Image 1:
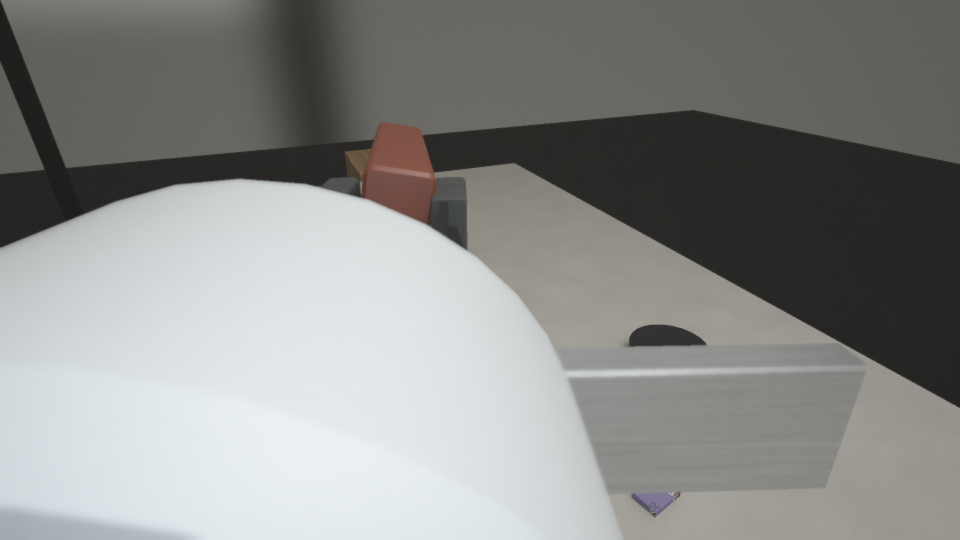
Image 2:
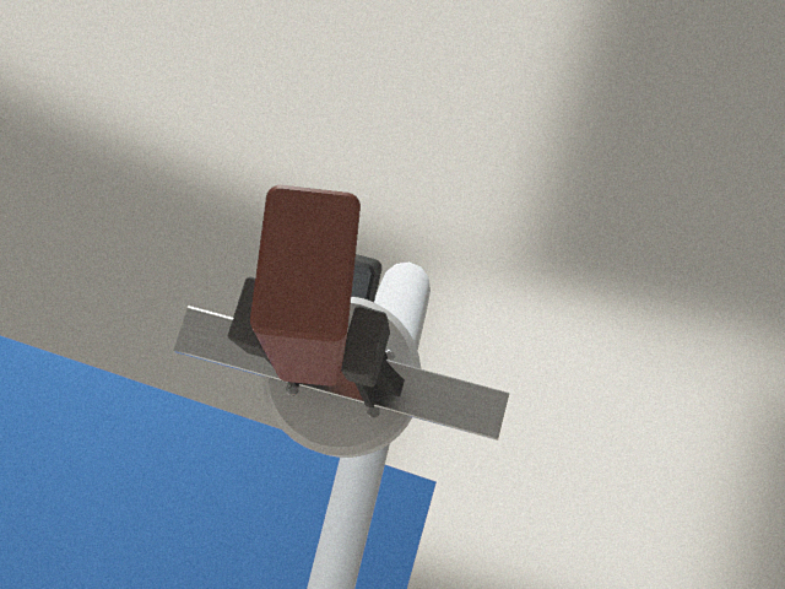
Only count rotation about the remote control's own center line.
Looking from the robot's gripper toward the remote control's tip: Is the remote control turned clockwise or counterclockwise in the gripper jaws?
clockwise

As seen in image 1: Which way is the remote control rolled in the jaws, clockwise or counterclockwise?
clockwise

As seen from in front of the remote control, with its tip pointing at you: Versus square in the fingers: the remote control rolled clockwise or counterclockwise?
counterclockwise

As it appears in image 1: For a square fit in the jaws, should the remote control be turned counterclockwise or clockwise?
counterclockwise
